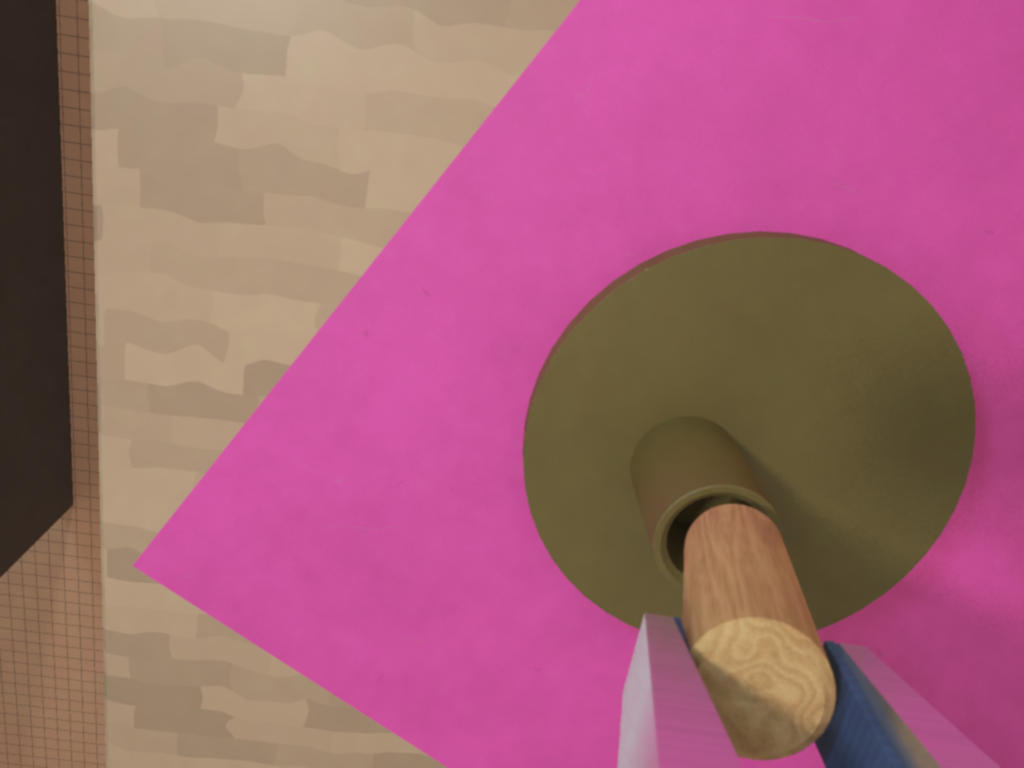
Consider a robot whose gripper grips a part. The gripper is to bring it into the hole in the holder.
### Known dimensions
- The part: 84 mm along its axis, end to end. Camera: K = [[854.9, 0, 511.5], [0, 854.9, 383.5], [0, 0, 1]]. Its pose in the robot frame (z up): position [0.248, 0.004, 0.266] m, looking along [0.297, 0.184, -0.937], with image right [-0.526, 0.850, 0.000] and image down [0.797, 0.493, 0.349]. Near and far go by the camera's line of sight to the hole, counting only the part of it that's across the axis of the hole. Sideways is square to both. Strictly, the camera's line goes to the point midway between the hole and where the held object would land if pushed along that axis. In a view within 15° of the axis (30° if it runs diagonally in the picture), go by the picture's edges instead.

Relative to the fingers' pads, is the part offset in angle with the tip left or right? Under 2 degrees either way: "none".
Right

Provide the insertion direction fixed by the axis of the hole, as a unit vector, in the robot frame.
[0.00, 0.00, -1.00]

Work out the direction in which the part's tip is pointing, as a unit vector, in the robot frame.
[0.10, 0.30, -0.95]

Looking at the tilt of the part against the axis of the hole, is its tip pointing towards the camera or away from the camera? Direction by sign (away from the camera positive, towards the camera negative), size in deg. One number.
18

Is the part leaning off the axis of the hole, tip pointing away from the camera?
Yes

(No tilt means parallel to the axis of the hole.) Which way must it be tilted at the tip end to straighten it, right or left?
left

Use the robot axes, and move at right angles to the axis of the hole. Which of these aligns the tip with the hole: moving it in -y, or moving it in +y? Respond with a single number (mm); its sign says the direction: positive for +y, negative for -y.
2

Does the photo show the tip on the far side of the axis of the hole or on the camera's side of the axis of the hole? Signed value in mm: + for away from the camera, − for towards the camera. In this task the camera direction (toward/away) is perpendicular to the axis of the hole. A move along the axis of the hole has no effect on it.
-5

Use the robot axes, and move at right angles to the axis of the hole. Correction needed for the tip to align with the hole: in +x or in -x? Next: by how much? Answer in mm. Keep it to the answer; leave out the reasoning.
+x, 5 mm
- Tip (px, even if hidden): x=733, y=549
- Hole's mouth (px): x=717, y=543
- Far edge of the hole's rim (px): x=735, y=582
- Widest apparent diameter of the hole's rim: 102 px
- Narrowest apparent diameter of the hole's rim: 86 px
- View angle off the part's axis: 17 degrees
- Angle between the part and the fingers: 18 degrees
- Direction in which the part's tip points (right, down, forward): [0.20, -0.10, 0.97]
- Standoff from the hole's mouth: 12 mm
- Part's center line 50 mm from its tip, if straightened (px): x=791, y=676
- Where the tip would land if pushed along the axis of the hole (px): x=722, y=526
